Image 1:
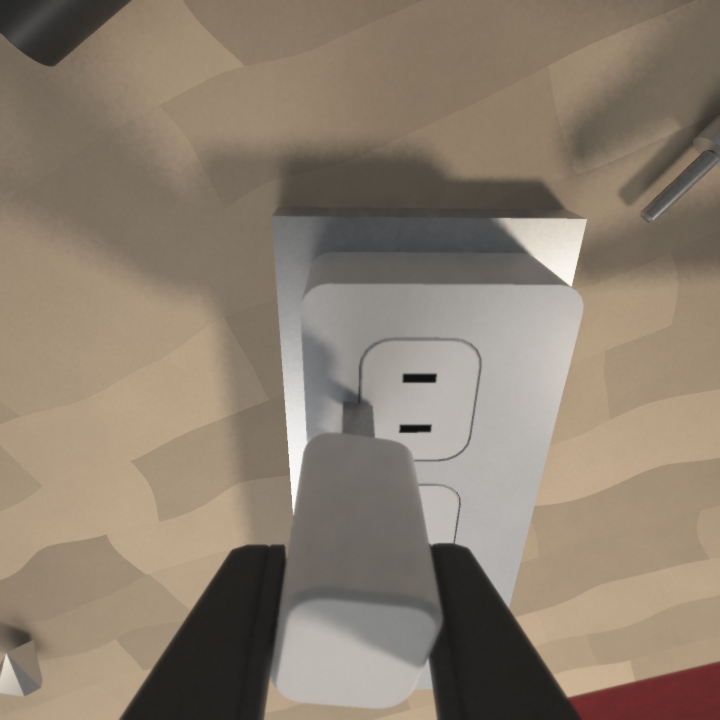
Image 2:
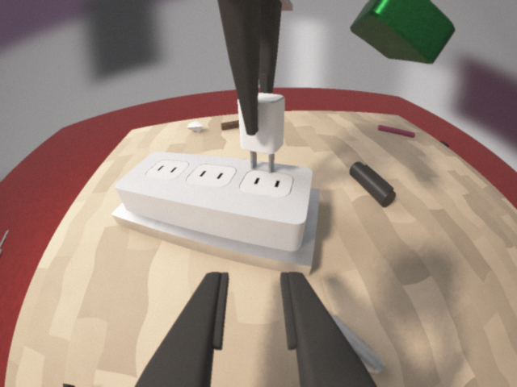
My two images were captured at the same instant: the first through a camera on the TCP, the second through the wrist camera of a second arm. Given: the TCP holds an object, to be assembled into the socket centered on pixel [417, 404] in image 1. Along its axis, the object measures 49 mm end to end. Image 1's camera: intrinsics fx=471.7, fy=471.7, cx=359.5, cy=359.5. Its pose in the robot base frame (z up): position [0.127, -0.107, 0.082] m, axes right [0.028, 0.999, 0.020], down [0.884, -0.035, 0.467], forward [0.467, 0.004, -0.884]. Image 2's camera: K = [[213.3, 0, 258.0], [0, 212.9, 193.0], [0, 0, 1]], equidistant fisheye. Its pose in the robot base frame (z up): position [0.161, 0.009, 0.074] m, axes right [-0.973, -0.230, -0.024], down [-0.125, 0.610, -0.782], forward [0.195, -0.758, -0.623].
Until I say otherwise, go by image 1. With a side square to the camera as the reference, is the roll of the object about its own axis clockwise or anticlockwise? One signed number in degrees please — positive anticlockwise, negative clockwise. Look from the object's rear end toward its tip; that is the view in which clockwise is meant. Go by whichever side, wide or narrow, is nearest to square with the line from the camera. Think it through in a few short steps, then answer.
Across its tip, its midline runs from (337, 427) to (366, 431)
Square to the camera, that would run from (337, 429) to (366, 429)
So it's rolled about 10° clockwise
Final answer: -10

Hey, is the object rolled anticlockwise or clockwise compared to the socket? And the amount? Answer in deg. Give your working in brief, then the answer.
Across its tip, its midline runs from (337, 427) to (366, 431)
Matched to the socket, that would run from (337, 429) to (366, 429)
So it's rolled about 10° clockwise
Final answer: clockwise, 10°

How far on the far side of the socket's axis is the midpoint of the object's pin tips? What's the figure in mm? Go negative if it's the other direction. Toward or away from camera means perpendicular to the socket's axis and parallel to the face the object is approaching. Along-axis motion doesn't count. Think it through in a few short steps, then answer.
Image 1: tip at (352, 429), socket at (417, 404)
Image 2: tip at (262, 169), socket at (266, 182)
Let g be the gap along the axis, d the offset away from image 1's camera, and s the offset to the right in image 1
s ≈ -14.5 mm
In image 1 it looks 2.3 mm out along the axis: 0.56 g + 0.82 d + 0.11 s = 2.3
In image 2 it looks 8.8 mm out along the axis: 0.81 g + 0.06 d - 0.58 s = 8.8
Solving: g = 0.1 mm, d = 4.7 mm
Final answer: 4.7

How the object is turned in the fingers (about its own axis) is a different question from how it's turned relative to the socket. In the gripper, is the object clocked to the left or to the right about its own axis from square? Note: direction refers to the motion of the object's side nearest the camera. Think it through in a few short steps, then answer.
Across its tip, its midline runs from (337, 427) to (366, 431)
Square in the fingers, that would run from (337, 429) to (366, 429)
So it's rolled about 10° to the right
Final answer: right
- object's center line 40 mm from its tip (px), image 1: (352, 596)
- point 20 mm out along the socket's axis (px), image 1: (432, 467)
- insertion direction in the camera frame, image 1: [-0.02, -0.47, 0.88]
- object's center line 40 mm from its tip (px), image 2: (261, 110)
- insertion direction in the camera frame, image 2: [0.02, 0.78, 0.62]
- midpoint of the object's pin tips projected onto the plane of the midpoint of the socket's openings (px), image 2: (262, 169)
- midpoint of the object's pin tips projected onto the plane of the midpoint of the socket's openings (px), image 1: (352, 429)
